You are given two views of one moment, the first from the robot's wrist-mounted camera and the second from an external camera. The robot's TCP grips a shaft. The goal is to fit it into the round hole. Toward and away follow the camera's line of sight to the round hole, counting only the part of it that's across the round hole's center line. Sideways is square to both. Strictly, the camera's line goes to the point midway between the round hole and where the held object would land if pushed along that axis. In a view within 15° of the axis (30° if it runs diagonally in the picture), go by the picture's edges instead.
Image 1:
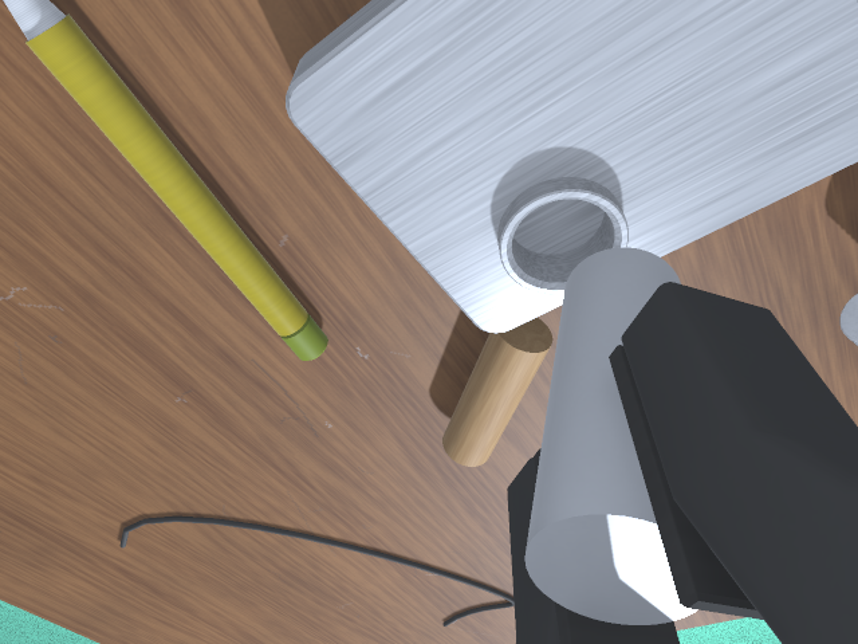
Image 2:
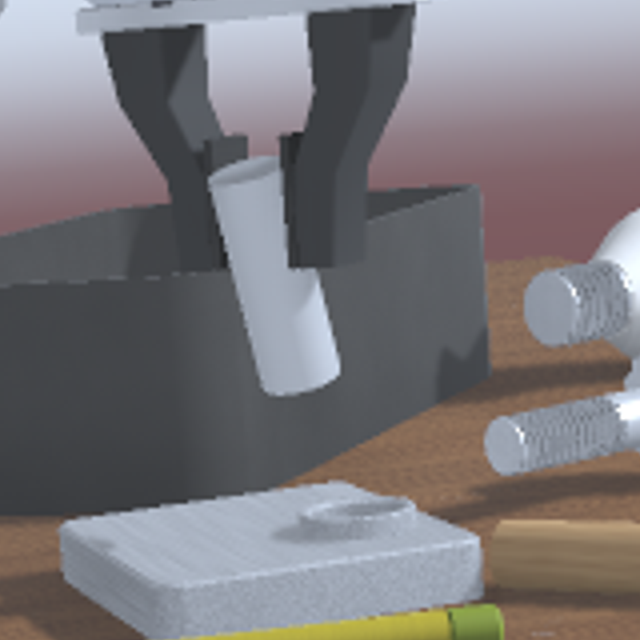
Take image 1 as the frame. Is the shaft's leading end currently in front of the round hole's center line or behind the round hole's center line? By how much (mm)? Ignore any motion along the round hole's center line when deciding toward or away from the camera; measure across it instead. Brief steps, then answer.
Image 1: tip at (621, 296), round hole at (563, 246)
Image 2: tip at (301, 378), round hole at (356, 507)
Let g be the gap along the axis, d the offset away from image 1's camera, and s the offset to the right in image 1
s ≈ 7.5 mm
In image 1 it looks 10.6 mm out along the axis: 0.61 g + 0.79 d - 0.03 s = 10.6
In image 2 it looks 31.5 mm out along the axis: 0.98 g + 0.02 d + 0.19 s = 31.5
Solving: g = 30.9 mm, d = -10.2 mm
Answer: 10.2 mm in front

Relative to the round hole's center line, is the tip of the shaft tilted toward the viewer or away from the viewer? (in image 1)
Away

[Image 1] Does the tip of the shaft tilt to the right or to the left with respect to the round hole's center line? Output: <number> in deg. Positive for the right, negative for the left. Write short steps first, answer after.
Tip at (621, 296)
50 mm back along its center line: (616, 557)
If it were straight, that would be at (721, 595)
The difference has a component of 90.8 px to the left
At about 9.66 px/mm, that's 90.8 / 9.66 = 9.4 mm
Its back end leans asin(9.4 / 50) = 11° that way, so its tip points to the right
Answer: 11
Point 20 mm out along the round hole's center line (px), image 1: (579, 308)
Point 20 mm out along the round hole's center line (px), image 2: (350, 423)
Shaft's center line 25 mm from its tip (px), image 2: (276, 279)
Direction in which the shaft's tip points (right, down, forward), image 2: [0.28, 0.87, 0.41]
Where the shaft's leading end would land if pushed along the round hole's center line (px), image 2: (311, 506)
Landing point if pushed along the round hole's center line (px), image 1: (588, 197)
